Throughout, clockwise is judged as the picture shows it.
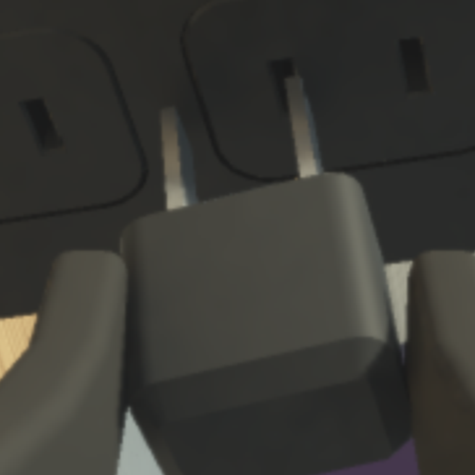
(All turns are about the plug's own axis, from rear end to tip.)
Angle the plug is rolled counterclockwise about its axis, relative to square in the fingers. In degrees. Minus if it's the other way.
14
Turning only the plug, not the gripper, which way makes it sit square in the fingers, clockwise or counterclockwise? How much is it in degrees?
clockwise, 14 degrees
